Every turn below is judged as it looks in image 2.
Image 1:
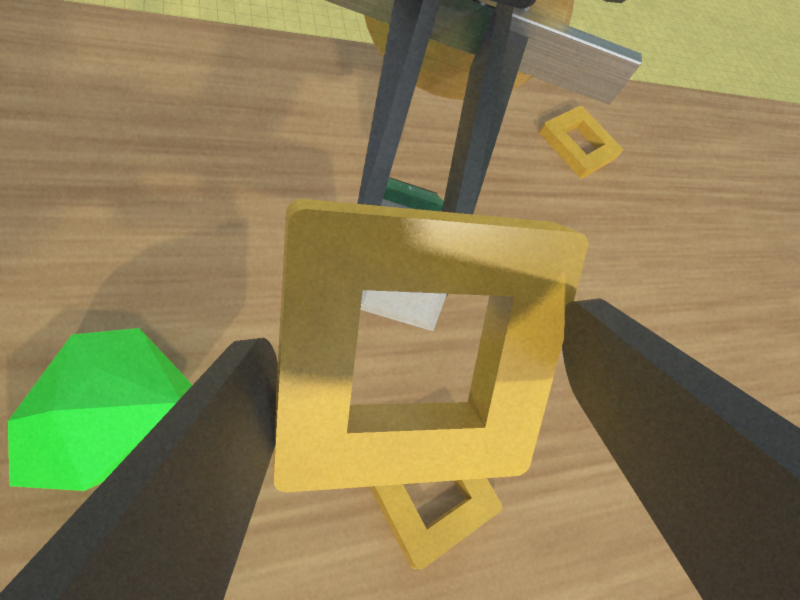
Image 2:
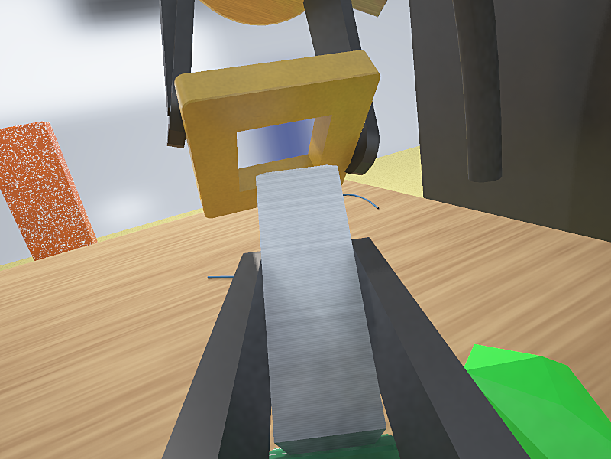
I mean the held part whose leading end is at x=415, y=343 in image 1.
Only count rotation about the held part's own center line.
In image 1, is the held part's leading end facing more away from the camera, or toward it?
away

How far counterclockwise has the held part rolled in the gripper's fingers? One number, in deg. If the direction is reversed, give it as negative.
15
